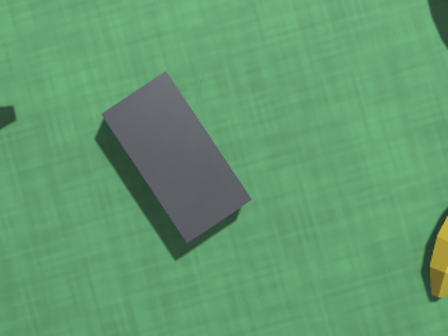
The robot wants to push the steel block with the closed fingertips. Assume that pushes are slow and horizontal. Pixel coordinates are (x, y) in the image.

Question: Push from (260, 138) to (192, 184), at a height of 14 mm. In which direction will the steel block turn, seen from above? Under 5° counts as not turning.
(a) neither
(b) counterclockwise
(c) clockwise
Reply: c
